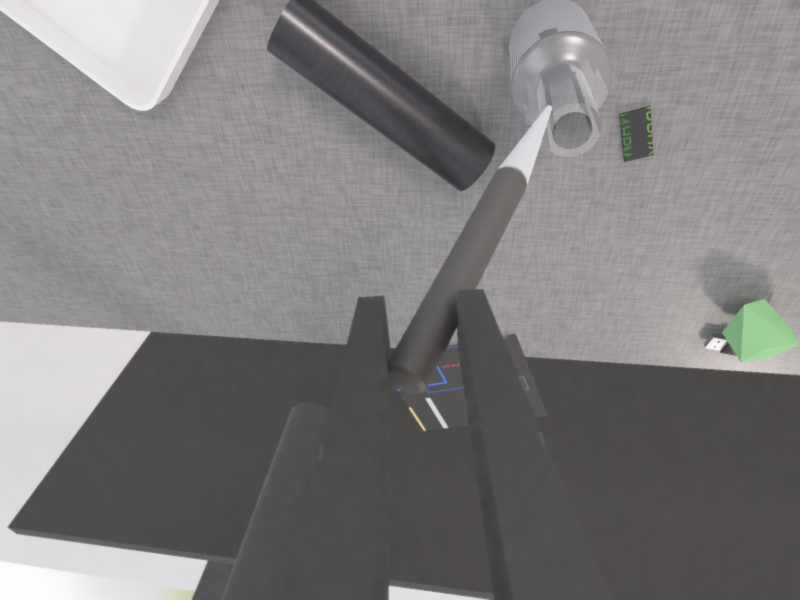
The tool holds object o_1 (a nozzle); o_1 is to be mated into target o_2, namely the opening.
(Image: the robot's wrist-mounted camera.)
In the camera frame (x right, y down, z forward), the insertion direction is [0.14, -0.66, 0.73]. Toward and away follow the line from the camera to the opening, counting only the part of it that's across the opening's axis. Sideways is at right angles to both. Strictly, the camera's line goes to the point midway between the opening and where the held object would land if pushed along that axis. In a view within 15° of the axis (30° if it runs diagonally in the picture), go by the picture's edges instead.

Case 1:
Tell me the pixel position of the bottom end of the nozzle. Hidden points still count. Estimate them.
(549, 108)
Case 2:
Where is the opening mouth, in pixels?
(572, 131)
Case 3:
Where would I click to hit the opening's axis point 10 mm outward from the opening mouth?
(575, 143)
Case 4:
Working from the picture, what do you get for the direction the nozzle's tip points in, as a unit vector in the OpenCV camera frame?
[0.44, -0.74, 0.52]
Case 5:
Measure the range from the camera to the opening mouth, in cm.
19.4 cm
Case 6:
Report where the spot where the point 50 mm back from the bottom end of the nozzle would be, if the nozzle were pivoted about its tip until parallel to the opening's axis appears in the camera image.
(562, 178)
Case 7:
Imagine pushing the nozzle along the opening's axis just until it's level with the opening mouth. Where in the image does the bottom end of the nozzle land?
(548, 106)
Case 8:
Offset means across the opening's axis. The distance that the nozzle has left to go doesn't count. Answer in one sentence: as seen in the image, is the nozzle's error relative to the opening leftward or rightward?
Its error is leftward.
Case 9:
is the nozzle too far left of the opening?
yes
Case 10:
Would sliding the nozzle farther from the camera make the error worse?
No
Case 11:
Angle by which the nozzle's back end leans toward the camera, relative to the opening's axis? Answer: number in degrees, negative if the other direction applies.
-4
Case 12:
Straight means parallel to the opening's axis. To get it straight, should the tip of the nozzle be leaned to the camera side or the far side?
Lean it 4° to the far side.
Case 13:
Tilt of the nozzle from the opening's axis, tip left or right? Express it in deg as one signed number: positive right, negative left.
21
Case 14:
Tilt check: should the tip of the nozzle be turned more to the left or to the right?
left
